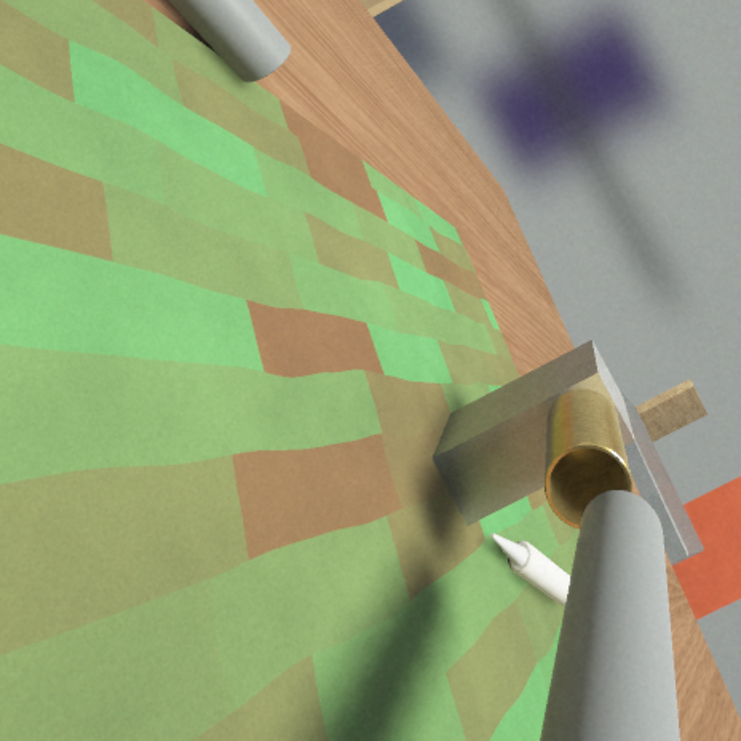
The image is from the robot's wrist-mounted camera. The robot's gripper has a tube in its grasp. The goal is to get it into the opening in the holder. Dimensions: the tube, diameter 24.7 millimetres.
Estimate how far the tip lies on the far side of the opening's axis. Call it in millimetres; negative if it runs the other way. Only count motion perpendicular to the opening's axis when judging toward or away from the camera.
+7.5
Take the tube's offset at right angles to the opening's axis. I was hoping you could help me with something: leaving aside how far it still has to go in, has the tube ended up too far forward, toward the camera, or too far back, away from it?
back
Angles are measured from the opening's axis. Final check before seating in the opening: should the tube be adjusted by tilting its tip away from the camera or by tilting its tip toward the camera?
It should be adjusted by tilting its tip 7° toward the camera.
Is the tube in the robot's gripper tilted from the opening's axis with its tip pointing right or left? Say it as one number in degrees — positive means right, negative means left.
+6
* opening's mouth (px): [588, 487]
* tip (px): [621, 533]
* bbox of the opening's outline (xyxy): [549, 448, 628, 526]
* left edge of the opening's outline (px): [549, 491]
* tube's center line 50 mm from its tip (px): [615, 647]
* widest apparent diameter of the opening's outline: 80 px
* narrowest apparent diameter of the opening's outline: 77 px
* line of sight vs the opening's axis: 29°
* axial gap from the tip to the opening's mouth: 12.9 mm
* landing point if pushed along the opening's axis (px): [617, 508]
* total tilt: 10°
